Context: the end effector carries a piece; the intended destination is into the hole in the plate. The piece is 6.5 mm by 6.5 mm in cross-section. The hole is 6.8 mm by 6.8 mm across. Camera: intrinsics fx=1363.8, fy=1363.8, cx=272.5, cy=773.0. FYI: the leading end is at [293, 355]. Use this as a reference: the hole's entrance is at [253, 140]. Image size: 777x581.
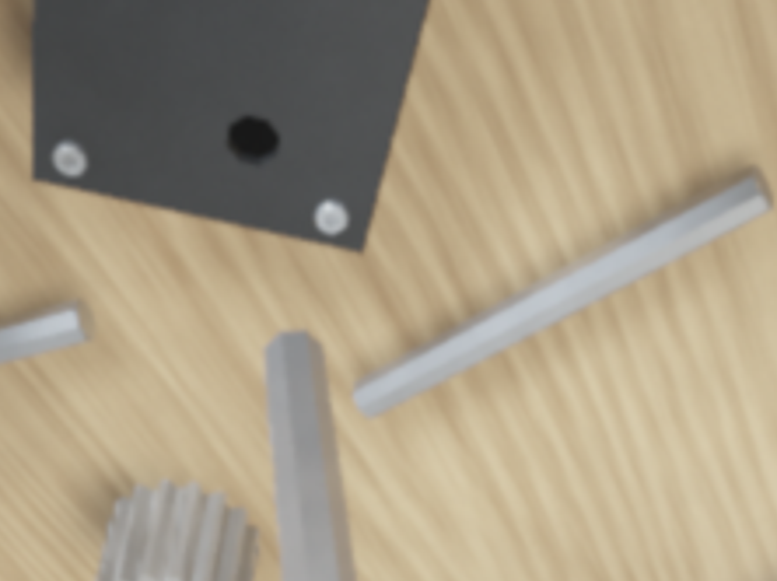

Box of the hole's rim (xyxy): [226, 115, 280, 165]
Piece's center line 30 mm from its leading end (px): [313, 526]
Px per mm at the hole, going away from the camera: 7.0
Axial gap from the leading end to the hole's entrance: 0.0444 m
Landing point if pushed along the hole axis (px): [333, 110]
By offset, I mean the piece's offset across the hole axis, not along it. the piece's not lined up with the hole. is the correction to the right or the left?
to the left
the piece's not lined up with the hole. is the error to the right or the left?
to the right
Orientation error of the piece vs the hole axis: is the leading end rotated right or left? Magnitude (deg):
Left, 8°
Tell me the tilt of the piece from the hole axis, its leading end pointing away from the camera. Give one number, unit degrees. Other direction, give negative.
12
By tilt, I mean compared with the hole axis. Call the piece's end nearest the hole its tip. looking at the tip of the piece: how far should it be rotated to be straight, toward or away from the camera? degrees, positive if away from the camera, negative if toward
-12°
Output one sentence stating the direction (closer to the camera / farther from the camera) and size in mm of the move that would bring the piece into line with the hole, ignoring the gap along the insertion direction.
Move it 6.6 mm farther from the camera.
